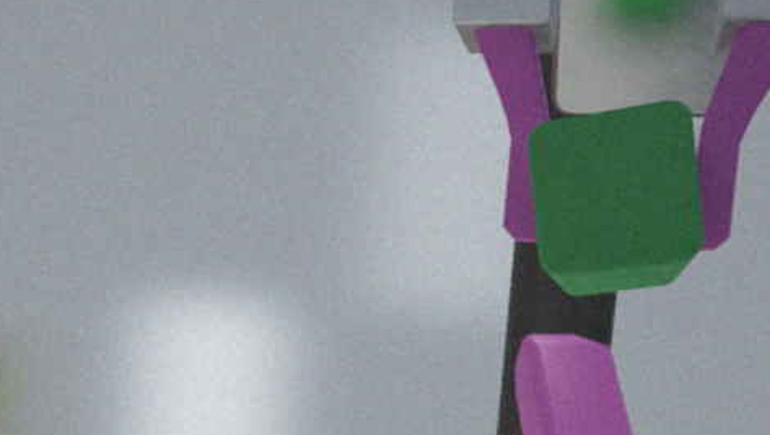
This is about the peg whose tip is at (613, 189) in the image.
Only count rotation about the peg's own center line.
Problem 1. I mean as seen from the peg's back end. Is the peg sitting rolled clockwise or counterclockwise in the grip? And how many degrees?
clockwise, 11 deg
